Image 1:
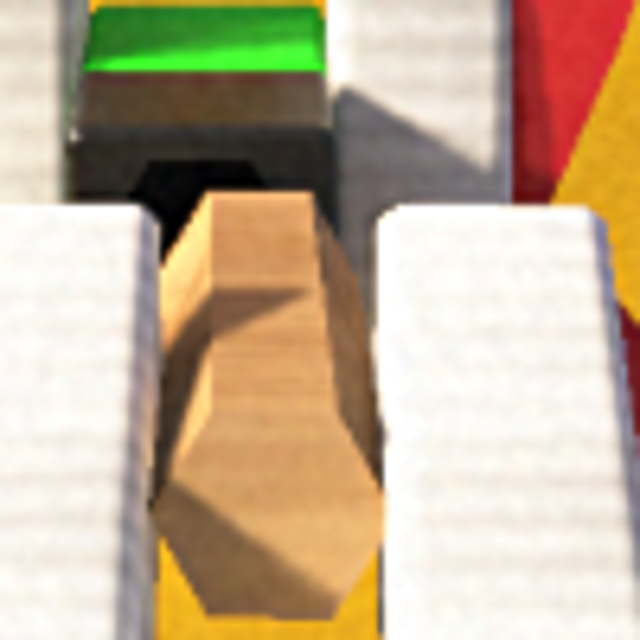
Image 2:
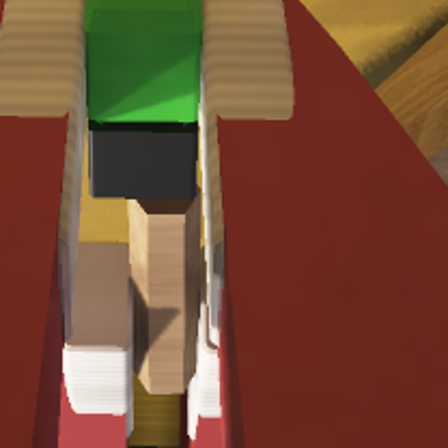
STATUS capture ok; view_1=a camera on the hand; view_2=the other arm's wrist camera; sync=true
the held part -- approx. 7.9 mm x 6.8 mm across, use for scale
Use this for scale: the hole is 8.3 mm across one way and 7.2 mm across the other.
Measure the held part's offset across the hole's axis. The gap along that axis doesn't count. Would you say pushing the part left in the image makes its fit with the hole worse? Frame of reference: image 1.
No

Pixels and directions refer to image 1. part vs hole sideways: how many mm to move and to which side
2 mm, left

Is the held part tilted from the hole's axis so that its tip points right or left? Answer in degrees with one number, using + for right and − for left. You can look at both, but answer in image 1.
-1

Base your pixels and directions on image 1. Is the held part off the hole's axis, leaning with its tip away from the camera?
yes

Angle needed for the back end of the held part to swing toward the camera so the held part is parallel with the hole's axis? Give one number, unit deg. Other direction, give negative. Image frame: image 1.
-2
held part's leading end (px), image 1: x=258, y=275
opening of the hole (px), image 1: x=200, y=245
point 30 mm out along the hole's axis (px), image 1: x=186, y=513
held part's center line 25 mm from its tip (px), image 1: x=269, y=474
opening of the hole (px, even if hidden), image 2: x=143, y=165
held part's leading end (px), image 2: x=164, y=190
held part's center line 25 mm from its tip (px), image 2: x=165, y=344
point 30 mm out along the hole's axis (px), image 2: x=142, y=344
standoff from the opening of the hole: 4 mm
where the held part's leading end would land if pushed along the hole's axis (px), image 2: x=165, y=164
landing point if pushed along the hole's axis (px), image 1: x=258, y=247

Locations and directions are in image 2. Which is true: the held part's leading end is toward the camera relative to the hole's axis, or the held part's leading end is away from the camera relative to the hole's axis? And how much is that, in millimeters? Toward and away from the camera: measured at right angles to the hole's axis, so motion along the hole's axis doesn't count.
0 mm
